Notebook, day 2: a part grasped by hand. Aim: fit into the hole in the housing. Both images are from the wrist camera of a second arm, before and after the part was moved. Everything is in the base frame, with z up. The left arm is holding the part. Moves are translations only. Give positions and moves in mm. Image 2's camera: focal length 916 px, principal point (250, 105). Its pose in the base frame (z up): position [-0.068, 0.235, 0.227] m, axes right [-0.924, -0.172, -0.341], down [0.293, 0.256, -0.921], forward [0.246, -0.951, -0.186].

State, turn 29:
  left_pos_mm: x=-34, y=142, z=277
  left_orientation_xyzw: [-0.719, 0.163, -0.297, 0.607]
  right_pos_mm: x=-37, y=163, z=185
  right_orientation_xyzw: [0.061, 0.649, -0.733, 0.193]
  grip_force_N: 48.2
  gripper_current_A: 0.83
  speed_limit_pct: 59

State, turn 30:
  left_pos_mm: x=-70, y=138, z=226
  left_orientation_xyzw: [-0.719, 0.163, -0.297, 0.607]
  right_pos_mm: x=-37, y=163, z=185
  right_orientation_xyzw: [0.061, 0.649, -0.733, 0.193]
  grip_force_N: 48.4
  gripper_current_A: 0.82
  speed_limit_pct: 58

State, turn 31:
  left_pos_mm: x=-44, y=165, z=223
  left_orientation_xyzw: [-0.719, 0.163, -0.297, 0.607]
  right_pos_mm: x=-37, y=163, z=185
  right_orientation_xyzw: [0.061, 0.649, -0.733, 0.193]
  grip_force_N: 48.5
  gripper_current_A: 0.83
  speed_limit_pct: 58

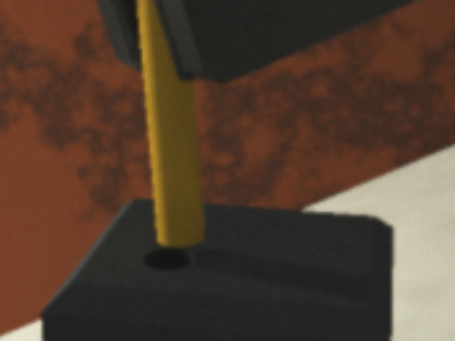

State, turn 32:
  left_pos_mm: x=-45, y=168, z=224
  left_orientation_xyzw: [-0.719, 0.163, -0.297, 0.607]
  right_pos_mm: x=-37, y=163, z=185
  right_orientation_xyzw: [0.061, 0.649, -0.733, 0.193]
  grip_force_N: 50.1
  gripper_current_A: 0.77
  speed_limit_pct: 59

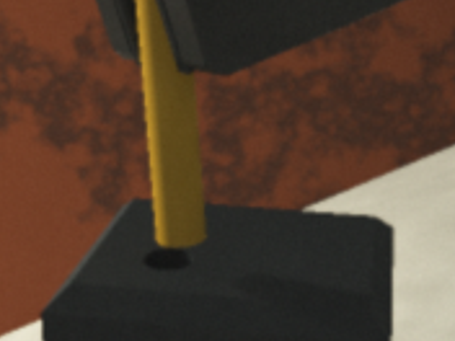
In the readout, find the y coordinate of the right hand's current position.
163 mm
